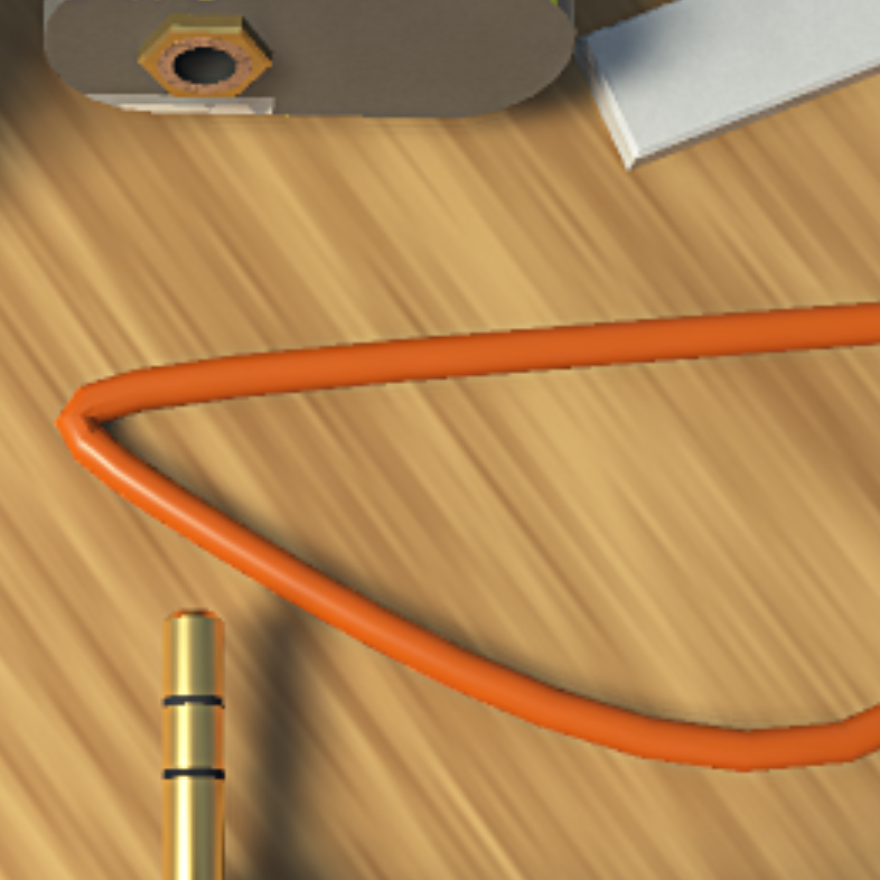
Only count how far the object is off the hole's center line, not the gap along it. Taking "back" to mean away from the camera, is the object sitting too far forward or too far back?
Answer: too far back

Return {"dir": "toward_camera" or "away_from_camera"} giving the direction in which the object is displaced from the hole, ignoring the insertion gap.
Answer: {"dir": "away_from_camera"}
